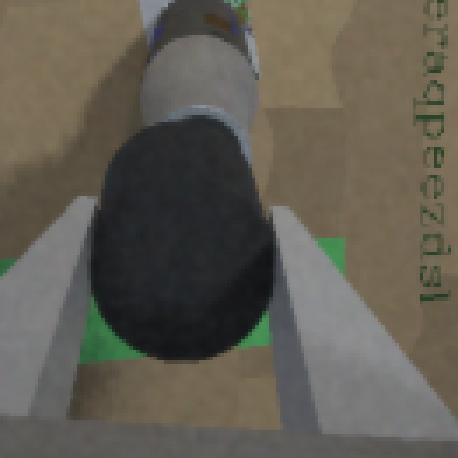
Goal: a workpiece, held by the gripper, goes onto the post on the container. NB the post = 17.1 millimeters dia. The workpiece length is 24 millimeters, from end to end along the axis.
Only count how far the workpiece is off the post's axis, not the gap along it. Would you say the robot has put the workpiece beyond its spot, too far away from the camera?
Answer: No

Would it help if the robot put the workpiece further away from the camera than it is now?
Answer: Yes

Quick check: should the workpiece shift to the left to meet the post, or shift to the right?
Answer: It should shift to the right.

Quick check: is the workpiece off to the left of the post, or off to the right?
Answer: It's off to the left.

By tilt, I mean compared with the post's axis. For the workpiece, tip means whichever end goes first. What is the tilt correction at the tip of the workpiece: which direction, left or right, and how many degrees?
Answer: Right, 2.0°

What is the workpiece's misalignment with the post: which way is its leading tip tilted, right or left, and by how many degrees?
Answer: Left, 2.0 degrees
